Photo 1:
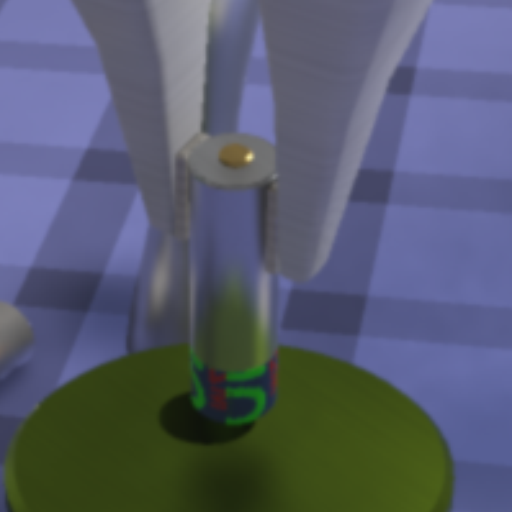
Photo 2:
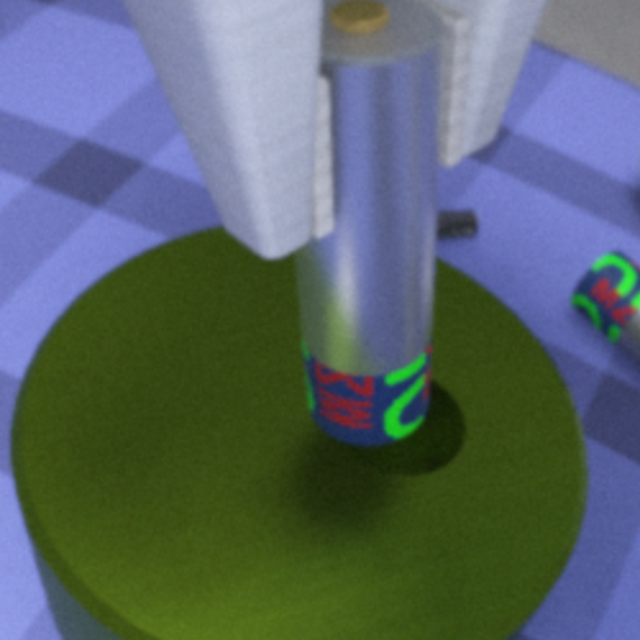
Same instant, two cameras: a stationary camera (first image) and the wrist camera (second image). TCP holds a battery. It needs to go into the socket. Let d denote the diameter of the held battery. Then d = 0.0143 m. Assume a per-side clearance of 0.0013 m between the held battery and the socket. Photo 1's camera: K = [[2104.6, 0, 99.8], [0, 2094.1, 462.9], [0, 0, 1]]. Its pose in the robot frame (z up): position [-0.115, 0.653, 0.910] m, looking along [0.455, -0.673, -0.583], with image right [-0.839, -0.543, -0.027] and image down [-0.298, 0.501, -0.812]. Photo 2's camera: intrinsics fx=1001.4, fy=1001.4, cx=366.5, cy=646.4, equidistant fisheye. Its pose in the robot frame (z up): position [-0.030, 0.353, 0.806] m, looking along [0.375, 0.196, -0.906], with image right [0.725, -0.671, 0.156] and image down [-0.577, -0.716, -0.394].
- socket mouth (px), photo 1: (207, 416)
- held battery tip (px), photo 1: (233, 395)
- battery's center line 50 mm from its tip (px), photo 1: (235, 159)
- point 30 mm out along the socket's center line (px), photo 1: (207, 266)
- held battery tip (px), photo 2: (368, 400)
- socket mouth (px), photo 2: (401, 420)
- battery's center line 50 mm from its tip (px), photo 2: (359, 22)
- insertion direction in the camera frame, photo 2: [-0.16, 0.39, 0.91]
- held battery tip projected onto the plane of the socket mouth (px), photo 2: (359, 435)
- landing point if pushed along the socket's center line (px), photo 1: (233, 430)
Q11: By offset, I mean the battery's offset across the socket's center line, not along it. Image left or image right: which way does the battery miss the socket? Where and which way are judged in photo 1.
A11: Image right
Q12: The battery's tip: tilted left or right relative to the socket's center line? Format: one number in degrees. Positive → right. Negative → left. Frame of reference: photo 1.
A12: 0
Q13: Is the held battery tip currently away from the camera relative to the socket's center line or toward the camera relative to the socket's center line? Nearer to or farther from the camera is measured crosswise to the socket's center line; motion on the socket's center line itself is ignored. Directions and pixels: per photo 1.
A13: toward
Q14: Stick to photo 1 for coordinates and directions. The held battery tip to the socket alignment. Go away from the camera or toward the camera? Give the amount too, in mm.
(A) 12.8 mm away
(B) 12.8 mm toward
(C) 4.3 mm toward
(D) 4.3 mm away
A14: D
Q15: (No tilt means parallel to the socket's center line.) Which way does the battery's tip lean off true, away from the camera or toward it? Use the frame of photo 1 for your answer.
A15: Away
